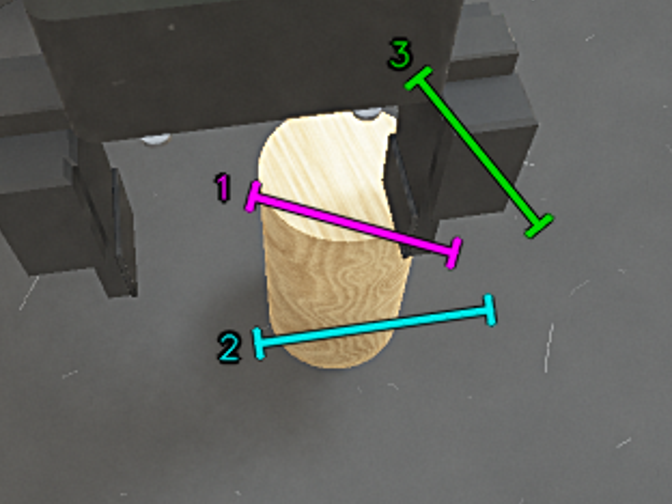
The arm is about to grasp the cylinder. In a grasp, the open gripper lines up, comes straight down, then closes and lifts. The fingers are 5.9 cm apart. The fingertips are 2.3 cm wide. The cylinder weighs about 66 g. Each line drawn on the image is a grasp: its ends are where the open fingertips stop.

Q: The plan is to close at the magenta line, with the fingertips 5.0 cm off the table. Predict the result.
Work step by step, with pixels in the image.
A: Open fingertips: [252, 196] and [453, 253]
Way in: clear.
The fingers overlap it by 2.7 cm from their tips.
Width at the pads: 4.2 cm
Once gripped, the pads press on it head-on.
Weight: about 66 g
Center of mass: [337, 249], 0.2 cm horizontally from the middle of where it's gripped
The pads can hold that.
Answer: It's held firmly, and lifts cleanly.
